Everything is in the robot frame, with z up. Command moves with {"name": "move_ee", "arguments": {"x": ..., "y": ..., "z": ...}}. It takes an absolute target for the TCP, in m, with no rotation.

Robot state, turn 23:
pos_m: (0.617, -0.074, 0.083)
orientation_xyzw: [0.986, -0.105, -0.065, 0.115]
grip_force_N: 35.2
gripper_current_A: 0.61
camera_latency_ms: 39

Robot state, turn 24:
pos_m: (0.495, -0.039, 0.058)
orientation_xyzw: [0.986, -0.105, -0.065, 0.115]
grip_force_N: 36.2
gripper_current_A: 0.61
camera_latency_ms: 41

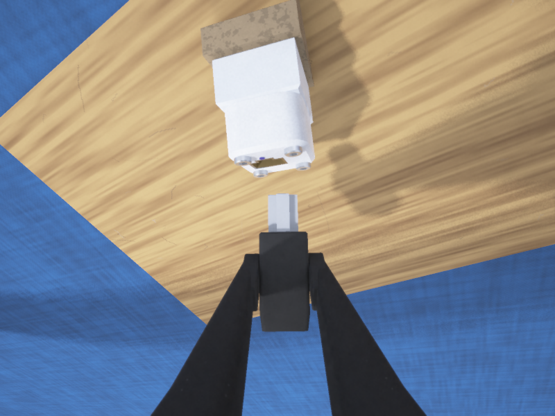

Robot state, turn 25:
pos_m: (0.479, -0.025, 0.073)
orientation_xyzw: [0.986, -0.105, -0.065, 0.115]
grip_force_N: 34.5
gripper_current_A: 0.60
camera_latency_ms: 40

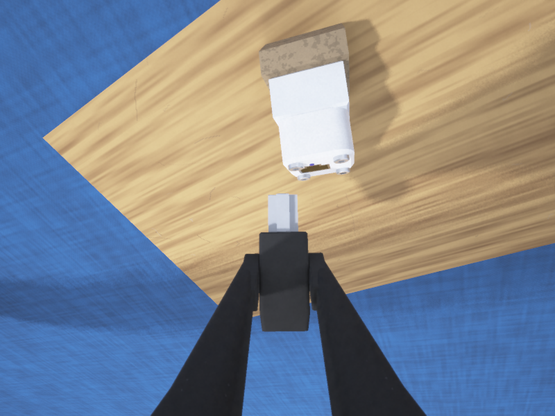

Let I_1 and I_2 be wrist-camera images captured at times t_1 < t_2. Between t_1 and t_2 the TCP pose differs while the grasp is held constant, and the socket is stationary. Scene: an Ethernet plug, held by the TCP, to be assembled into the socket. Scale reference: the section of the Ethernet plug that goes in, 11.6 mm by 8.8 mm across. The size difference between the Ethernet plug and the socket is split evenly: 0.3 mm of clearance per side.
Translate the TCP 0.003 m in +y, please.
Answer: {"name": "move_ee", "arguments": {"x": 0.479, "y": -0.022, "z": 0.073}}

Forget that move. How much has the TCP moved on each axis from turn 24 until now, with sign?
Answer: (-0.016, 0.014, 0.015)

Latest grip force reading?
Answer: 34.5 N
